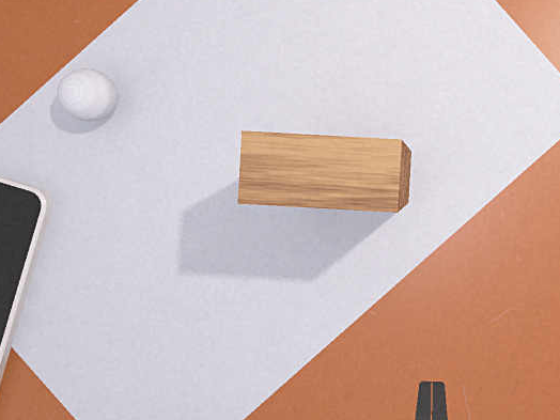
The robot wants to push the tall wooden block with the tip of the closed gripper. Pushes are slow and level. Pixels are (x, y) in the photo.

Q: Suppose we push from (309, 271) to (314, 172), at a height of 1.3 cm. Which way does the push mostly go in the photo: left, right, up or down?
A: up

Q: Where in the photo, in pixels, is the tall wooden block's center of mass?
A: (339, 173)

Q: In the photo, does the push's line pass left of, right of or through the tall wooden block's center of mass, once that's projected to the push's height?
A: Left of it

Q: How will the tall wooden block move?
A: It slides, and turns clockwise by about 20° (seen from above).
